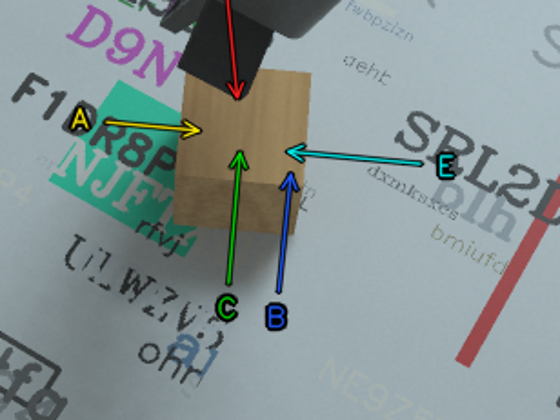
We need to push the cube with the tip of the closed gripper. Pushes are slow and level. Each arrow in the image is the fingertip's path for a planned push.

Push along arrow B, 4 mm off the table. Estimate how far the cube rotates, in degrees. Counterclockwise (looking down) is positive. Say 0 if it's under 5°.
40
